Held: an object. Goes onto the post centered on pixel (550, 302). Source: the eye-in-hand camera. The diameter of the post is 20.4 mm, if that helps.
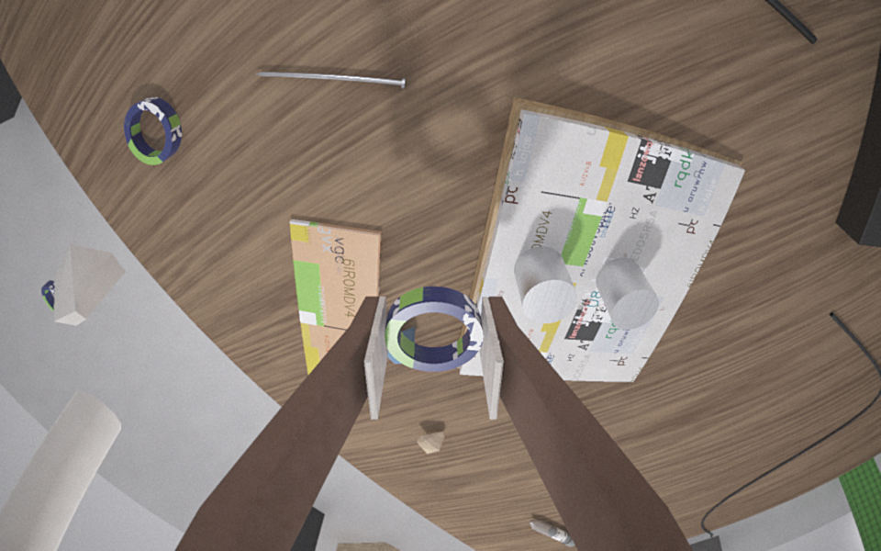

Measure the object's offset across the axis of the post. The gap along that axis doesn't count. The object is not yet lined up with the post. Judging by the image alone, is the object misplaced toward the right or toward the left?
Toward the left

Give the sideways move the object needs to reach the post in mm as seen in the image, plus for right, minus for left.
+40.3 mm

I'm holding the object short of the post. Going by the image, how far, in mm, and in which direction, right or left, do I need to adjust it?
40.3 mm, right

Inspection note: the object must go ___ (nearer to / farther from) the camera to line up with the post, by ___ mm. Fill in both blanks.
Farther from, 11.3 mm

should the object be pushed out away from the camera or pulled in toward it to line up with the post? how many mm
pushed out away from the camera, 11.3 mm
